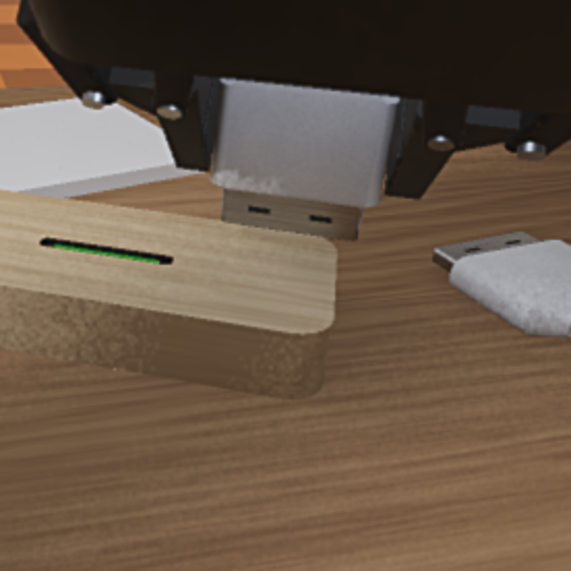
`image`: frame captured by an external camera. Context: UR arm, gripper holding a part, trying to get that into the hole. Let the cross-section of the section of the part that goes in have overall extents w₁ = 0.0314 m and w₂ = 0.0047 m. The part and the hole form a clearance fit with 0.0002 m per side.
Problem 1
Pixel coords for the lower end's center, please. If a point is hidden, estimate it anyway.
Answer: (287, 227)

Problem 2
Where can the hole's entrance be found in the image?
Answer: (105, 250)

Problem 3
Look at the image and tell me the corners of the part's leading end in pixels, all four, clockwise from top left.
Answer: (221, 213), (357, 233), (357, 242), (219, 222)

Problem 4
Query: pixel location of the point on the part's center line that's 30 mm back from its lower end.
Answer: (305, 106)

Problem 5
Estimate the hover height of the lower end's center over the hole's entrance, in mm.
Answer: 6.1 mm

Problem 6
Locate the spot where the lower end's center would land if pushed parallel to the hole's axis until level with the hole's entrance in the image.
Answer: (284, 251)

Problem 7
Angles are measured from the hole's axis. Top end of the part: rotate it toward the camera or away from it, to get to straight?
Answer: Away

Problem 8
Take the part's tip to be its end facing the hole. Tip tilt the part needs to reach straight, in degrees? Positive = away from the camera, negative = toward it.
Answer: -2°

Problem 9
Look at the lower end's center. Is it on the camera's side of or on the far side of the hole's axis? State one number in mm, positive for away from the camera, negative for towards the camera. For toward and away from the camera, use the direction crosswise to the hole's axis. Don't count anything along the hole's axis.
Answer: 9.3

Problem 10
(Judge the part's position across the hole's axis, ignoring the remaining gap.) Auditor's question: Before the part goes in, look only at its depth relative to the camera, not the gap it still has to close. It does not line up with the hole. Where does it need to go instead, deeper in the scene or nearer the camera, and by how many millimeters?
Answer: Nearer the camera, 9.3 mm
